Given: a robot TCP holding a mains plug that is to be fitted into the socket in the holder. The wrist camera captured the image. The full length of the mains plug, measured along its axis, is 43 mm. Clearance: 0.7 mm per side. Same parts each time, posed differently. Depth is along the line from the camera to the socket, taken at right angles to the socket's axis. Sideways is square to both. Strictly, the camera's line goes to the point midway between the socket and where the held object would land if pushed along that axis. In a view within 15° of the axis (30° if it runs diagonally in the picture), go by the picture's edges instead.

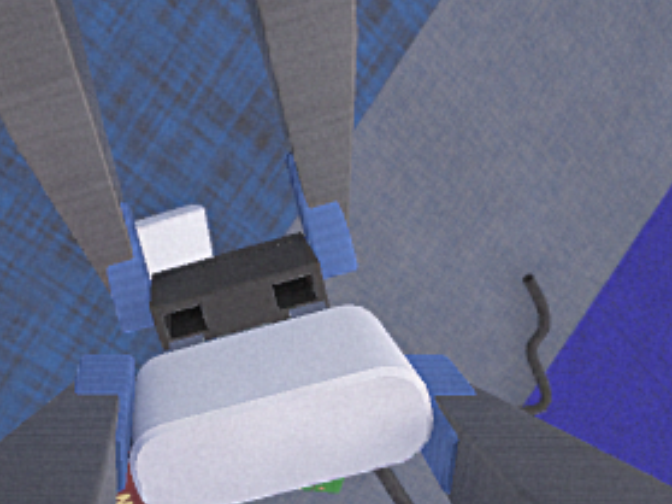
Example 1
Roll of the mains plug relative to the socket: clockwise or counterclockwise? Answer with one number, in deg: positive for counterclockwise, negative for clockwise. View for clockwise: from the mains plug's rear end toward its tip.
0
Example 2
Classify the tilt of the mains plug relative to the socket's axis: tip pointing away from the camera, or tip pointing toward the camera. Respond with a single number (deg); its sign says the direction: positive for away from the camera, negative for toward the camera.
0
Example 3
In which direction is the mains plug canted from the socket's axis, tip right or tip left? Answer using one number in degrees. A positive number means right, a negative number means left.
-1
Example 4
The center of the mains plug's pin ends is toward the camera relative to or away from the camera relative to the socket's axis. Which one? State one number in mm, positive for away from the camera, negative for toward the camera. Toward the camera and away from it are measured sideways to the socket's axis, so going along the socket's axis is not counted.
-0.1

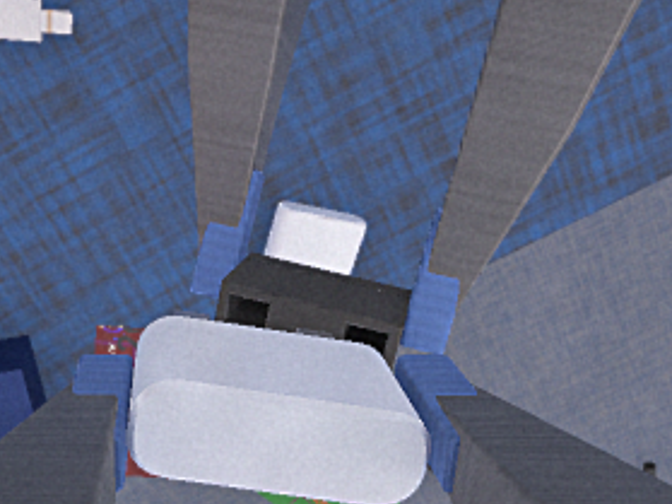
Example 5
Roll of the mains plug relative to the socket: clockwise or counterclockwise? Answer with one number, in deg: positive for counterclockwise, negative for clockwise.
0
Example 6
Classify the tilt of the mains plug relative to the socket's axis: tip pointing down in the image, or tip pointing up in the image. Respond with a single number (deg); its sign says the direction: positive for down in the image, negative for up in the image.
-1
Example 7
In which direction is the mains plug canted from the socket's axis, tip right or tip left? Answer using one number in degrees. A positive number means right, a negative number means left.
-19
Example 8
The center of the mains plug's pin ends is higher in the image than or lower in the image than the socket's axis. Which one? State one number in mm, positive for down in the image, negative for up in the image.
-0.6

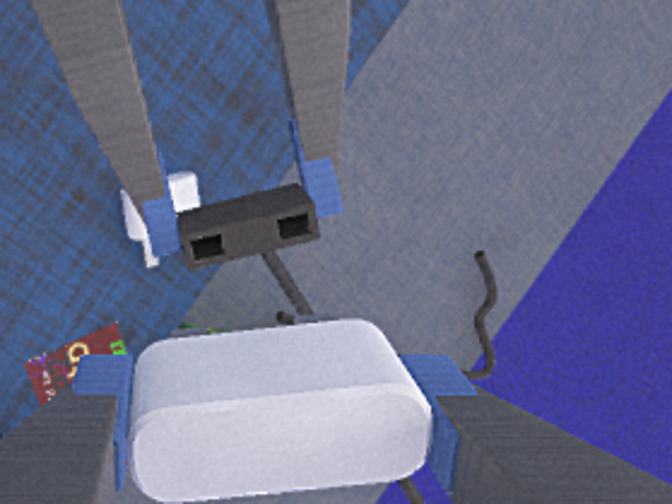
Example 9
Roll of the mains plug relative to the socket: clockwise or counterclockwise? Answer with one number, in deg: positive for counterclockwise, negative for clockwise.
-6
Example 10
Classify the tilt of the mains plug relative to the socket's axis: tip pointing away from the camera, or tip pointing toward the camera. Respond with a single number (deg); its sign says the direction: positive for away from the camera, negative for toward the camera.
2
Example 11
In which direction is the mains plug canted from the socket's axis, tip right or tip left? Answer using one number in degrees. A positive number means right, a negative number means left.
2

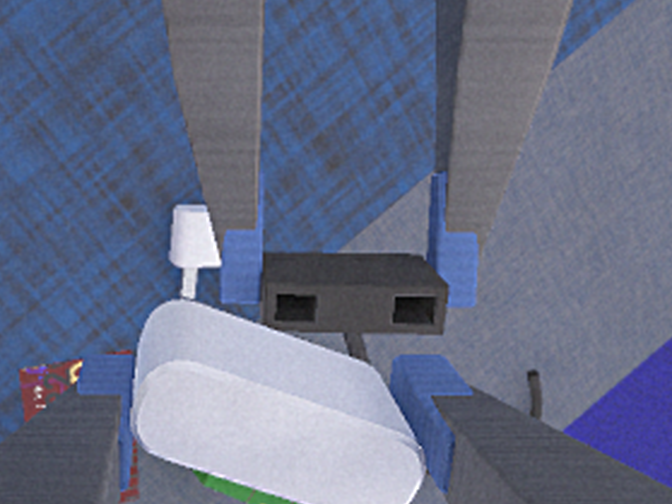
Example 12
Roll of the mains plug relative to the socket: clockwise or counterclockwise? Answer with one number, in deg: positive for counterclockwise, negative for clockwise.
-20
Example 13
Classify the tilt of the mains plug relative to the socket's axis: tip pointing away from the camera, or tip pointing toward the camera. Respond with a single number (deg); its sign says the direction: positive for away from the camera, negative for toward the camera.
-2
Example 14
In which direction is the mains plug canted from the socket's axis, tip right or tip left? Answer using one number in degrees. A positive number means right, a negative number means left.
-2

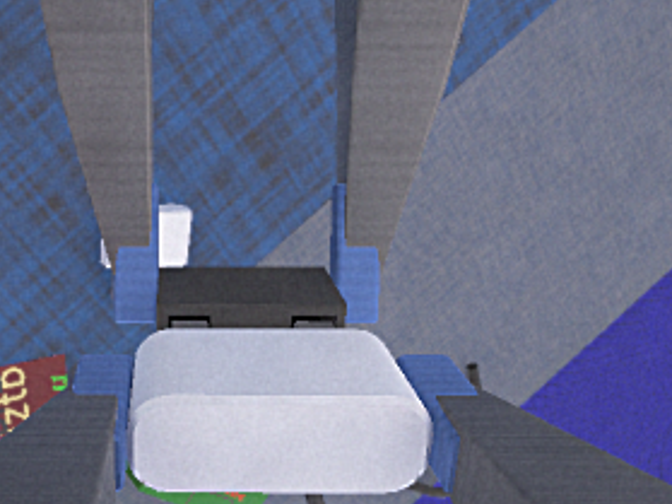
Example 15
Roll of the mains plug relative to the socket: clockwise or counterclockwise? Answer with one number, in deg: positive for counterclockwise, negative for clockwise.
0
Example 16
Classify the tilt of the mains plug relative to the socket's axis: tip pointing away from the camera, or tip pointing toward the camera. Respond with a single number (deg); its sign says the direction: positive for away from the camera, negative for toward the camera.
0
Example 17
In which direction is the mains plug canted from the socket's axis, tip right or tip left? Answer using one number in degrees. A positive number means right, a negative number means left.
0
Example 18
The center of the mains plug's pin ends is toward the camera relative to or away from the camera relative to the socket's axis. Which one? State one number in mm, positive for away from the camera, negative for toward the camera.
0.0

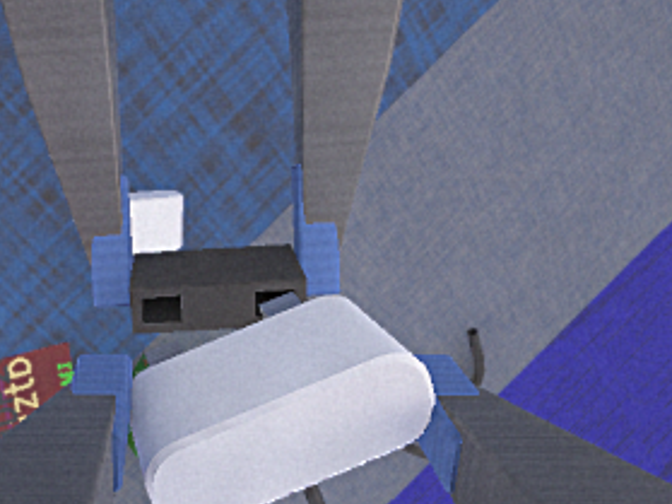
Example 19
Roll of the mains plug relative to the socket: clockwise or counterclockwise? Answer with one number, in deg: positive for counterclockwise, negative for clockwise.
17
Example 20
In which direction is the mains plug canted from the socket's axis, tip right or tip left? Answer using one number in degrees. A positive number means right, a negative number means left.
-10
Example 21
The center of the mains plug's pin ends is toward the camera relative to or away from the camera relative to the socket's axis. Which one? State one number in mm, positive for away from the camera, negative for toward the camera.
0.1

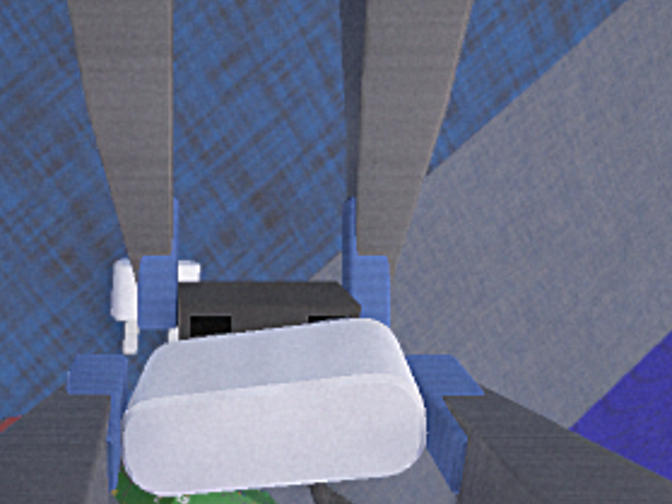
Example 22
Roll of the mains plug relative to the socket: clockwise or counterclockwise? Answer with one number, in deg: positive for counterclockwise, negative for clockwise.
10
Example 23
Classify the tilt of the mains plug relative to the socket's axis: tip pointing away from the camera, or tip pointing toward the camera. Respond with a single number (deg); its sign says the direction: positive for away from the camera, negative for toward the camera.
0
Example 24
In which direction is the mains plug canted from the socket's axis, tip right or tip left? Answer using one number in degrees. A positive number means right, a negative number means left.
8
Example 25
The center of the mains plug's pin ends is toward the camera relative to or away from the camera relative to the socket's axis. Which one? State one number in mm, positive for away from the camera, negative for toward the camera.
-0.5

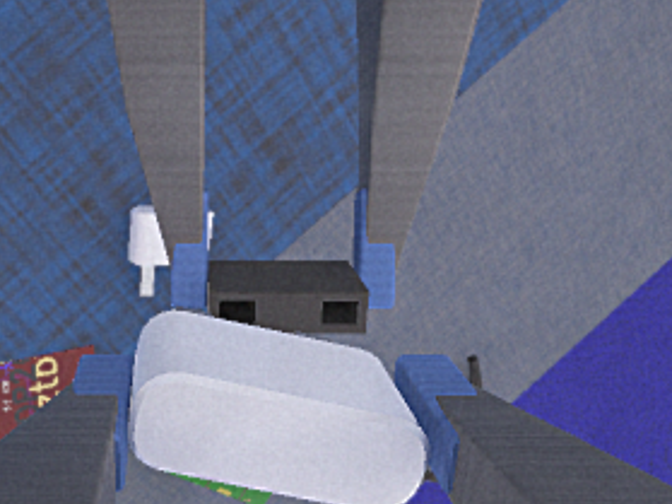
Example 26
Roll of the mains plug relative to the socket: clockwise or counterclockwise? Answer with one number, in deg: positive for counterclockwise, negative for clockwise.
-13
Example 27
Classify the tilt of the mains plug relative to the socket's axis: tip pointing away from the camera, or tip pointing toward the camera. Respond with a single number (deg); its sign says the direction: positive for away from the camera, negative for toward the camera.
0
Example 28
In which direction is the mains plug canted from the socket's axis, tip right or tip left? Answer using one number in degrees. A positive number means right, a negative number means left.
0
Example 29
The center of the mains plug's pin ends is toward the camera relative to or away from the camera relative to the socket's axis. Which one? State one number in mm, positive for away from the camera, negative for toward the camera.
-9.7
